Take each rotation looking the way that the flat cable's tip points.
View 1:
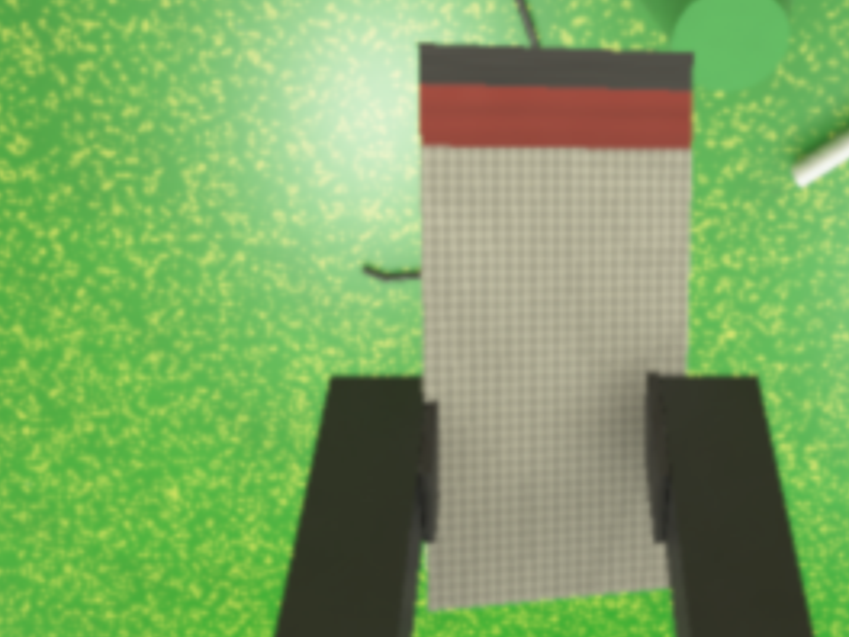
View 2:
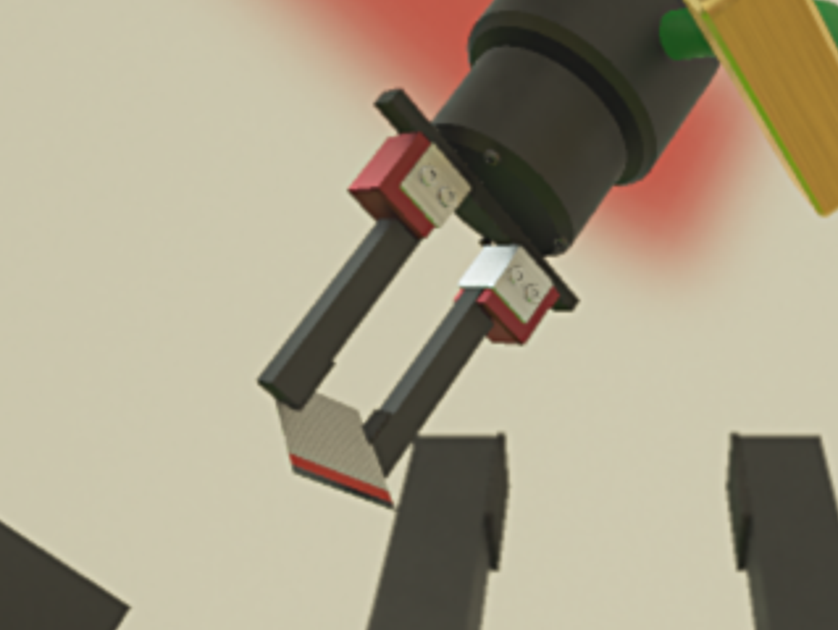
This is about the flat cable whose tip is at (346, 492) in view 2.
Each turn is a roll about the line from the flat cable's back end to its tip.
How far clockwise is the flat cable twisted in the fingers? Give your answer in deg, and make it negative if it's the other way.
+18
